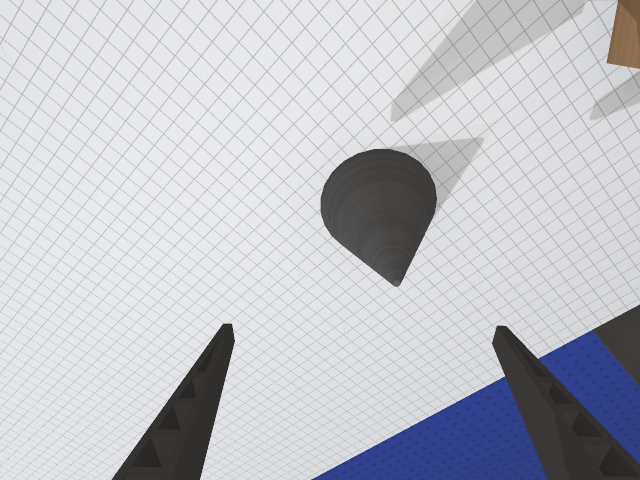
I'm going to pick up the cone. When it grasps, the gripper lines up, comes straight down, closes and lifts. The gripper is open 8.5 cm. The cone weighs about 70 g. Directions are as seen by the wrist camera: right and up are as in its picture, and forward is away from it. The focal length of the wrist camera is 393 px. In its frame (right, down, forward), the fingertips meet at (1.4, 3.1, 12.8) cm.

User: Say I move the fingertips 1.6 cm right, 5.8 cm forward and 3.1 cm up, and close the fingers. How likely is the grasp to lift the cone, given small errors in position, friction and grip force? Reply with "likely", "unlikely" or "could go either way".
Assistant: likely

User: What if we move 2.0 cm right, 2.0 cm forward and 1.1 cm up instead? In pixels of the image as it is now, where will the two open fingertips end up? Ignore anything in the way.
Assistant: (297, 289) and (522, 291)

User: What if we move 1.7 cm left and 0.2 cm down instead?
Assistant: (183, 338) and (442, 340)

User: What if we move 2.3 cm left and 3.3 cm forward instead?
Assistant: (195, 313) and (401, 315)
